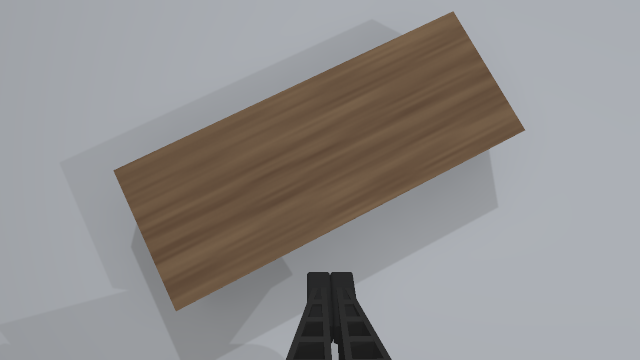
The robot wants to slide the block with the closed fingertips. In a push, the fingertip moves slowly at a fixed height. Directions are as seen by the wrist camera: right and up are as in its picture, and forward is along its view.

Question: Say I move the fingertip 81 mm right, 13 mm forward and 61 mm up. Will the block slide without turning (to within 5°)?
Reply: Yes.
